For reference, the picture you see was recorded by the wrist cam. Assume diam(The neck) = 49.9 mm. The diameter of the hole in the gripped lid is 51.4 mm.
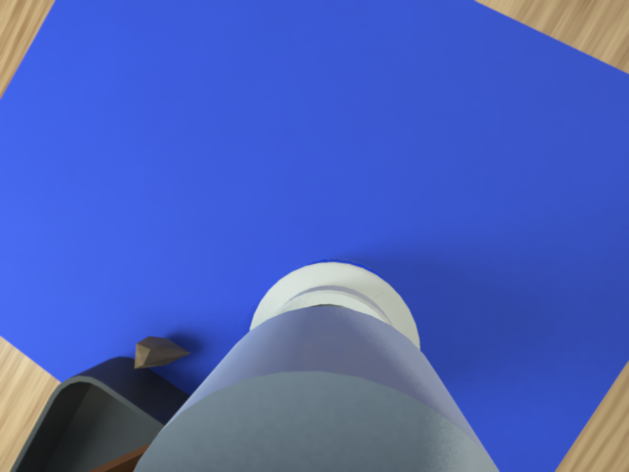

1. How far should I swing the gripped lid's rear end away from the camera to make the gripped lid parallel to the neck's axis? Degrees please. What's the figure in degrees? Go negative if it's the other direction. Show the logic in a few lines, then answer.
If it were straight, the gripped lid would be seen about 31° from end-on
It's seen about 34° from end-on
Its rear end leans 34 - 31 = 3° further from the camera, so its leading end points nearer to the camera
So: -3
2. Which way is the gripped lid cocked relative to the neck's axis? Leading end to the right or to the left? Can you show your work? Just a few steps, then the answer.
Leading end at (325, 425)
10 mm back along its center line: (323, 459)
If it were straight, that would be at (321, 455)
The difference has a component of 2.2 px to the right
At about 5.18 px/mm, that's 2.2 / 5.18 = 0.4 mm
Its rear end leans asin(0.4 / 10) = 2° that way, so its leading end points to the left
So: left
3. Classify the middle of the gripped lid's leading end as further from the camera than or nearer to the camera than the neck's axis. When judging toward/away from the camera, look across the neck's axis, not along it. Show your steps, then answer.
Leading end at (325, 425), neck at (328, 365)
Gap along the axis ≈ 31.8 mm
Pushed straight on, it lands at (333, 368)
Its miss has a component of 2.0 px further from the camera
Scale that way ≈ 3.02 px/mm
Offset = 2.0 / 3.02 = 0.7 mm
So: further
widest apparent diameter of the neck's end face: 148 px
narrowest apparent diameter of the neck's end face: 140 px
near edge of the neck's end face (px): (339, 294)
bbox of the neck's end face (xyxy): [258, 293, 402, 438]
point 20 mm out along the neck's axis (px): (323, 395)
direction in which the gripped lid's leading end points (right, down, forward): [0.09, -0.04, 1.00]
